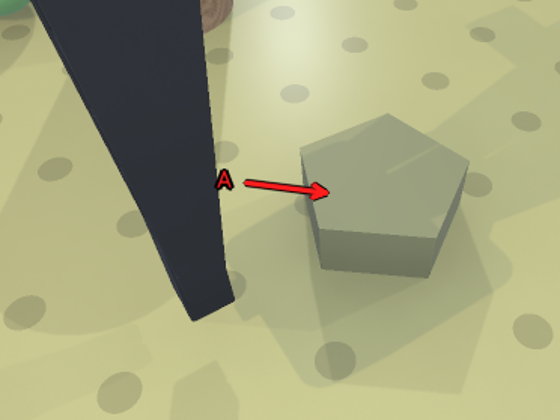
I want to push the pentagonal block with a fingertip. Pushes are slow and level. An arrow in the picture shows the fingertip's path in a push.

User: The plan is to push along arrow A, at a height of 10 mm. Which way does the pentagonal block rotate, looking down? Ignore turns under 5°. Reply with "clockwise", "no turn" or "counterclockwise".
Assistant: no turn
